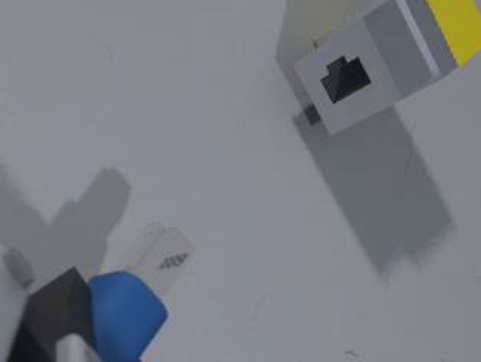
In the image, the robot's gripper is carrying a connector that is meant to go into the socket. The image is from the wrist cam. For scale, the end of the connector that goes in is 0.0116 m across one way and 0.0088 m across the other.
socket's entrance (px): [345, 81]
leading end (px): [168, 242]
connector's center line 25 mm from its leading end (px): [101, 334]
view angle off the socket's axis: 35°
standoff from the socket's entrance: 83 mm
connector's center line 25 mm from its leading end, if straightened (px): [82, 307]
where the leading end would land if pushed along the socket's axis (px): [376, 84]
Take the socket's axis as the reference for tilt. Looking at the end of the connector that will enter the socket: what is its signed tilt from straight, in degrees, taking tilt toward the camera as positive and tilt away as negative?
4°
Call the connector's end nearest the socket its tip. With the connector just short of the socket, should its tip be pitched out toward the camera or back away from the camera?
Back away from the camera
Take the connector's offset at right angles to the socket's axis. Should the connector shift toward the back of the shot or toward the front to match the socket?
Toward the back
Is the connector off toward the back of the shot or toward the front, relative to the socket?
Toward the front
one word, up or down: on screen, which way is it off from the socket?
down
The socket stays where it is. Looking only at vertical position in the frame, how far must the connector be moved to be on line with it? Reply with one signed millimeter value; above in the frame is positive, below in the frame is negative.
+6 mm
